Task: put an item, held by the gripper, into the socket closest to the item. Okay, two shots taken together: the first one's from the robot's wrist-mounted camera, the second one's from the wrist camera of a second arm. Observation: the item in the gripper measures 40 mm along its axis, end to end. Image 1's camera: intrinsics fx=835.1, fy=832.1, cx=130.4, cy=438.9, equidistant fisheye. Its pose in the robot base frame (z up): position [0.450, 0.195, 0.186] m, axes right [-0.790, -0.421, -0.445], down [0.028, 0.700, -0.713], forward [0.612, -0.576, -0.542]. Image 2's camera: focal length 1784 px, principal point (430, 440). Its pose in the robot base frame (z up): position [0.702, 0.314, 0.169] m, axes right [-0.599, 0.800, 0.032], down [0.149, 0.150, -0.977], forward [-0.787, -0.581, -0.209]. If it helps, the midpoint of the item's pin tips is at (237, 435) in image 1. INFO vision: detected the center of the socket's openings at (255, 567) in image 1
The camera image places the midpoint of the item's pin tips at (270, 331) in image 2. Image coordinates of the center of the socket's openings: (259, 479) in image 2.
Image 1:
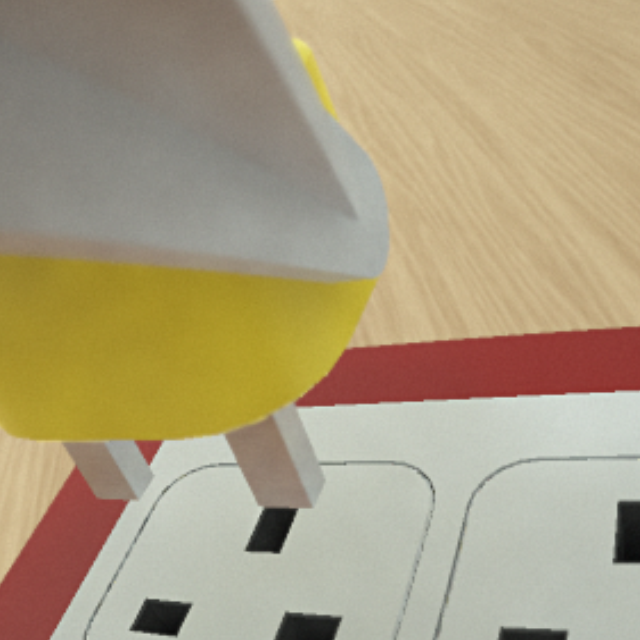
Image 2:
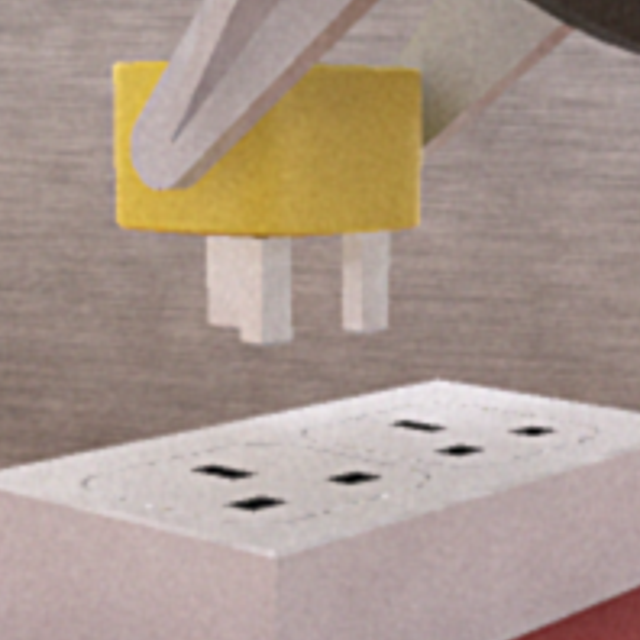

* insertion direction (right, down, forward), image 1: [0.44, 0.71, 0.54]
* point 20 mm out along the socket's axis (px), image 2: (261, 349)
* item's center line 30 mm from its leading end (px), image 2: (270, 131)
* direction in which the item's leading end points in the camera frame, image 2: [-0.01, 0.98, 0.18]
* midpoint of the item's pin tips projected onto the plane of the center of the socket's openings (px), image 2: (269, 471)
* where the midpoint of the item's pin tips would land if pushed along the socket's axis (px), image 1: (297, 552)
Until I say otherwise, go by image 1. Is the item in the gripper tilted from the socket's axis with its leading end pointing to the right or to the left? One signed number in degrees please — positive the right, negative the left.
-2
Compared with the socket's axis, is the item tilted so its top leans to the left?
no
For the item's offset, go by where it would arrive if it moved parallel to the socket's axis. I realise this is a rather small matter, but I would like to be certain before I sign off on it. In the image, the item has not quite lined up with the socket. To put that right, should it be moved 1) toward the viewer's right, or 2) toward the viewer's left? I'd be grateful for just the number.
2
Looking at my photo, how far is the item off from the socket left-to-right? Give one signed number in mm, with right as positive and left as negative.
+6.0 mm
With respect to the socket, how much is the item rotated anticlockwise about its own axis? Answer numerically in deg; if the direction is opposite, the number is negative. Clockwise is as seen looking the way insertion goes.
-1
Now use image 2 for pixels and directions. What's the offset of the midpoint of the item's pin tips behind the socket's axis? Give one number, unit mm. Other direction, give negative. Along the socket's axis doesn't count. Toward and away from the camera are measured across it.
6.0
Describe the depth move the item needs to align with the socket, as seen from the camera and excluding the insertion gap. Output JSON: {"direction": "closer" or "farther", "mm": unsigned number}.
{"direction": "closer", "mm": 6.0}
